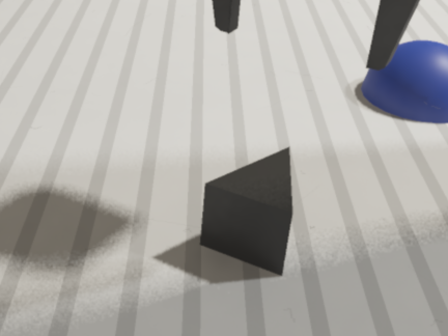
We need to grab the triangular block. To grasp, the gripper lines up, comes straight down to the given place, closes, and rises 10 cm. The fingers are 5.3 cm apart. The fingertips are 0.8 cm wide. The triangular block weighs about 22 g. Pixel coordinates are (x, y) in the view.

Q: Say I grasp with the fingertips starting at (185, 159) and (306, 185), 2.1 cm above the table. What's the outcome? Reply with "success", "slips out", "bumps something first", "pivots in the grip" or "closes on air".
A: success
